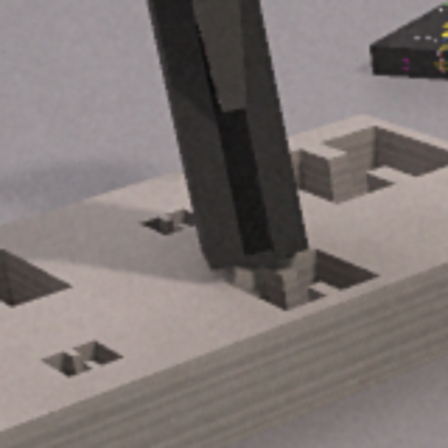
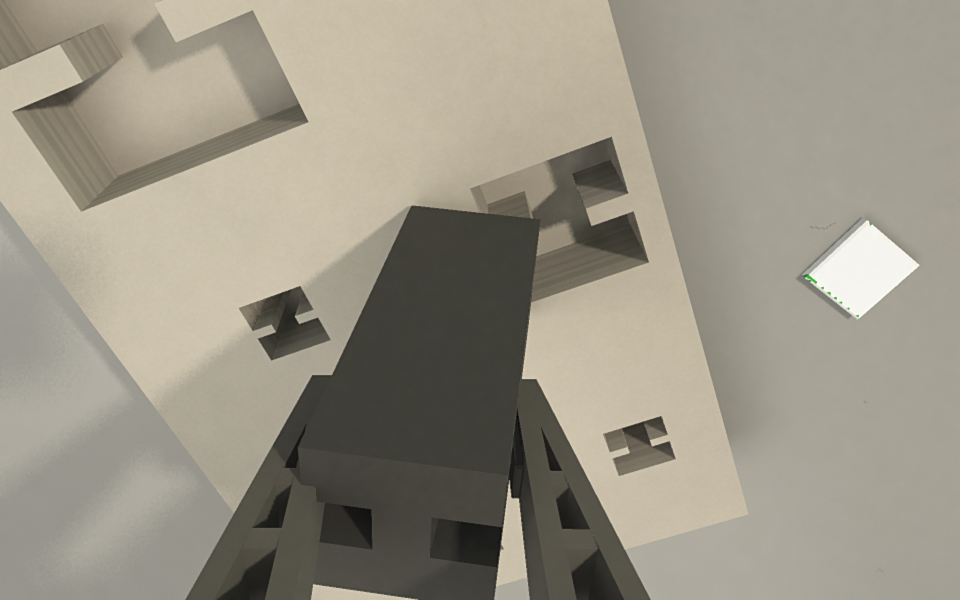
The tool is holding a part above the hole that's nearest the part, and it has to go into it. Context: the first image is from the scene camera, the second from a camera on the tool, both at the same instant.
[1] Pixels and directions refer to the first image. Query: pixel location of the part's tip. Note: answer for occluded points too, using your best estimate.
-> [254, 250]
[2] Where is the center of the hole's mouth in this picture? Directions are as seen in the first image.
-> [301, 278]
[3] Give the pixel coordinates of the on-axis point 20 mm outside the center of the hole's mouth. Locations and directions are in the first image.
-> [292, 205]
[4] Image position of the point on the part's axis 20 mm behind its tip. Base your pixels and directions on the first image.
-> [239, 177]
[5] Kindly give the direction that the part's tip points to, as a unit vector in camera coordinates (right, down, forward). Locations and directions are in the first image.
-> [0.15, 0.94, 0.30]
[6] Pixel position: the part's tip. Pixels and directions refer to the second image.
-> [472, 268]
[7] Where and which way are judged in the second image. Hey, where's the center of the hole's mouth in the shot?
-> [562, 226]
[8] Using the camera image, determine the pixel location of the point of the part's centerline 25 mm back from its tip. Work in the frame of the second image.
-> [453, 337]
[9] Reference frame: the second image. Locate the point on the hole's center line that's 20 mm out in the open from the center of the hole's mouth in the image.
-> [576, 272]
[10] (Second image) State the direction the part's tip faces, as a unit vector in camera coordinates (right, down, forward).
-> [0.12, -0.53, 0.84]
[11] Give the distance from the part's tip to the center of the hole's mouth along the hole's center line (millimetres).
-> 2.7 mm
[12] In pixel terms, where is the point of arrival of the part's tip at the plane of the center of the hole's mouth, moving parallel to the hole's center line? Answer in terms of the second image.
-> [471, 262]
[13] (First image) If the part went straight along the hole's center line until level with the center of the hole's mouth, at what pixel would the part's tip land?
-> [255, 260]
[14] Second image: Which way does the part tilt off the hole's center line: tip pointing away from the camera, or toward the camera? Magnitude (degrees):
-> 0°
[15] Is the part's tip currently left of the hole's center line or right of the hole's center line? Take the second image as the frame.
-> left
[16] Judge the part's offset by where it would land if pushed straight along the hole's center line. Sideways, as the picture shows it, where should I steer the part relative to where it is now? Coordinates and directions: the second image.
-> Further right
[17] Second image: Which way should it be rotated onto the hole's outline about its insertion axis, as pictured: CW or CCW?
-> CCW
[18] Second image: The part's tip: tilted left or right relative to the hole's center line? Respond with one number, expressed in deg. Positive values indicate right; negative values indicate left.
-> 9
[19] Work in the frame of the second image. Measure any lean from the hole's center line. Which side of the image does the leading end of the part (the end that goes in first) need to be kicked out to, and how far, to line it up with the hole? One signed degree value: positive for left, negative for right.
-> 9°
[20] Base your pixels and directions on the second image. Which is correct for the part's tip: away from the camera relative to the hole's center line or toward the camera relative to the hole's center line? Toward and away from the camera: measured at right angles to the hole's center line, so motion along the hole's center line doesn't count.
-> away
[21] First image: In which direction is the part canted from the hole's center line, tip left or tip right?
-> right
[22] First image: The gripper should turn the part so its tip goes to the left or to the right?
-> So the tip goes to the left.
